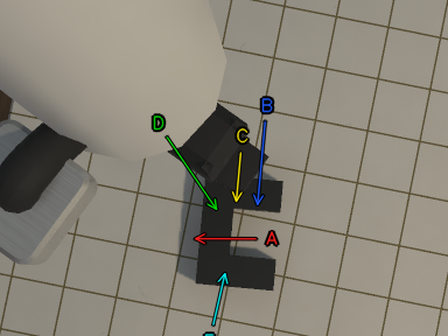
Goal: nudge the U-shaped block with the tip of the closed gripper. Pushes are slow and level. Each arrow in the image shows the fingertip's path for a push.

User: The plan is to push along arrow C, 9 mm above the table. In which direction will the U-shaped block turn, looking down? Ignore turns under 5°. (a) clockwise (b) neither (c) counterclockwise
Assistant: b

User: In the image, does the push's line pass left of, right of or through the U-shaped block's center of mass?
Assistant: Through it

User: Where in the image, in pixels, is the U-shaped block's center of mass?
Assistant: (234, 231)

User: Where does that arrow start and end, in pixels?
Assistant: From (240, 152) to (236, 201)
